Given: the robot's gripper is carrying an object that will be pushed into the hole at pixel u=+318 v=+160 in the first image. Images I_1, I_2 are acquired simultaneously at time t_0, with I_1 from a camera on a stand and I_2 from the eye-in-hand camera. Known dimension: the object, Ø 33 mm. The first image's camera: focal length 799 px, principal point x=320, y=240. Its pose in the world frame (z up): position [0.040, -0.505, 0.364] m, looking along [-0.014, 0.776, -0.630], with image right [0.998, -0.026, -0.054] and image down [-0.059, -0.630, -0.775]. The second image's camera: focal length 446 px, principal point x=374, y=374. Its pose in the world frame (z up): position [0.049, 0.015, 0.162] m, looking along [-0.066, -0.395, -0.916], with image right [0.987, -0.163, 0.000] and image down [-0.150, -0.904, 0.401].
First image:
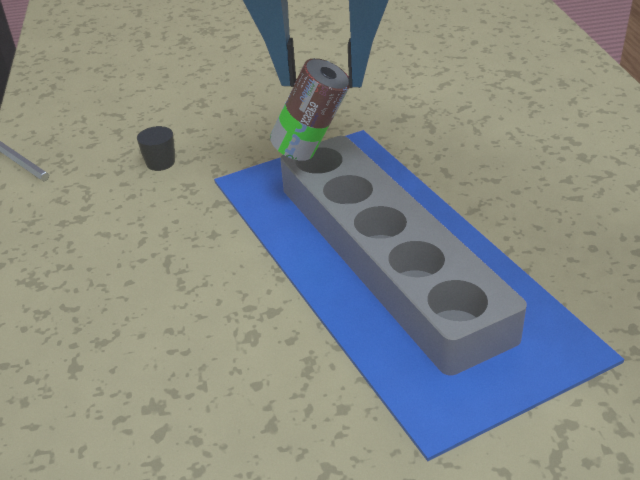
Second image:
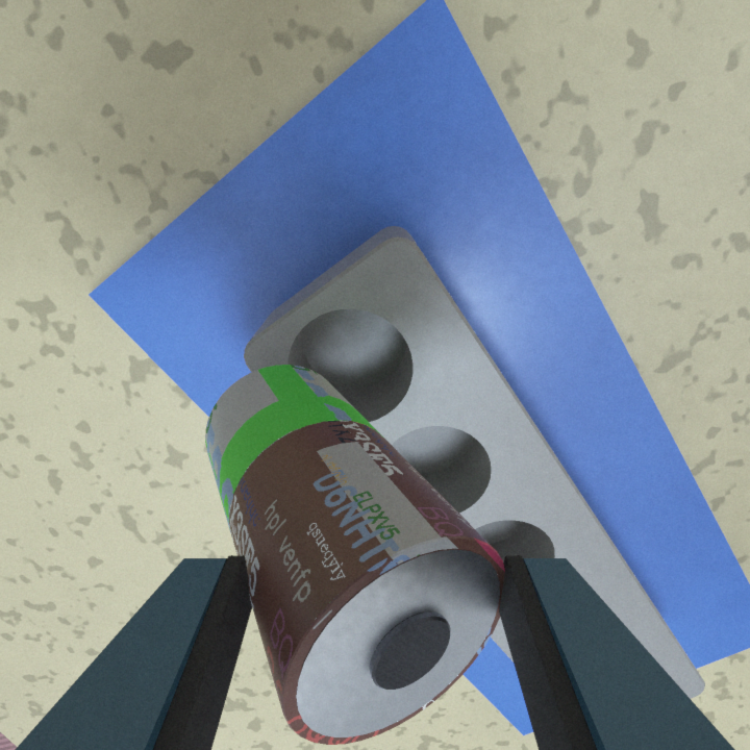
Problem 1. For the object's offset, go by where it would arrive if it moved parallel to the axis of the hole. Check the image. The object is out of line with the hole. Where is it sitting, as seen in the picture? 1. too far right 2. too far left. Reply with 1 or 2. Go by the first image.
2

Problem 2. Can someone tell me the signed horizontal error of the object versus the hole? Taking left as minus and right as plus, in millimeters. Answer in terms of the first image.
-18 mm

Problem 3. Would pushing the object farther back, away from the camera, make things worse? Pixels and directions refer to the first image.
No

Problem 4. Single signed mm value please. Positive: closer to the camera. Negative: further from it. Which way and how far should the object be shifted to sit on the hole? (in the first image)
-5

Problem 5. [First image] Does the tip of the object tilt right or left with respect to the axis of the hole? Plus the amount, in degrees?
left, 26.3°

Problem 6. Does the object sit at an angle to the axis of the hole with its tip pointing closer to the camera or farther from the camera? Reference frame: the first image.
farther

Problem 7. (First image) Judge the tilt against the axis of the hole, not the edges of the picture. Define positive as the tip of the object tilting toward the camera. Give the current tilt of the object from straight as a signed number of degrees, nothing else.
-5.6
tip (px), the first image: x=292, y=144
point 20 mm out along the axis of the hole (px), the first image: x=317, y=135
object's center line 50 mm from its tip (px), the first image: x=321, y=87
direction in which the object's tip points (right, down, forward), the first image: [-0.40, 0.67, 0.63]
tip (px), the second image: x=277, y=428
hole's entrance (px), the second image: x=350, y=369
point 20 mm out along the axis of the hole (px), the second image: x=346, y=404
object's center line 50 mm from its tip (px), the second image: x=370, y=582
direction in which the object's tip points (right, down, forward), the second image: [-0.45, -0.36, 0.82]
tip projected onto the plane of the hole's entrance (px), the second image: x=290, y=396
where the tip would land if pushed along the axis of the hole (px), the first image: x=294, y=165
